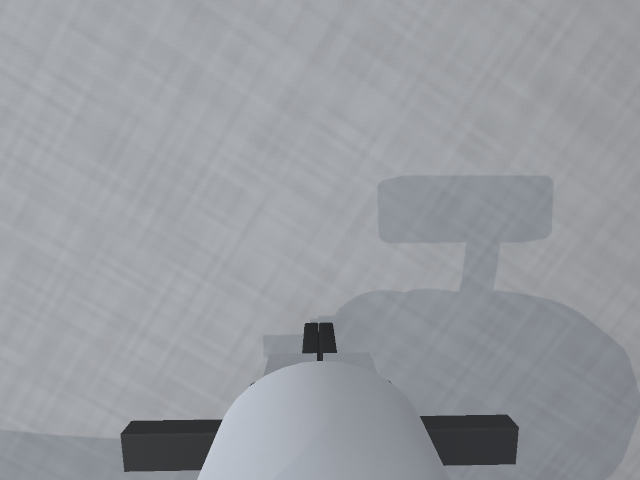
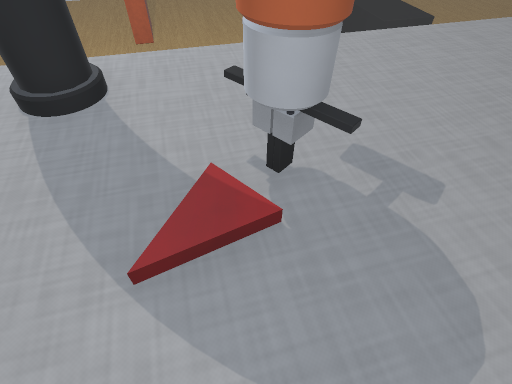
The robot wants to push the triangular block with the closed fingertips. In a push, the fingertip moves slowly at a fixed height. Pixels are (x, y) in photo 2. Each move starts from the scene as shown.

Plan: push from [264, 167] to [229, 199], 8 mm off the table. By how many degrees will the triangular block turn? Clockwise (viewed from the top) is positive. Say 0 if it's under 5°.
0

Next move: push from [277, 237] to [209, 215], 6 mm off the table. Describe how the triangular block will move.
It slides, and turns counterclockwise by about 20° (seen from above).

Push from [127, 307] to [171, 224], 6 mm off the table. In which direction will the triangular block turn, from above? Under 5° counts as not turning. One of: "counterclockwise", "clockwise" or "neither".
clockwise
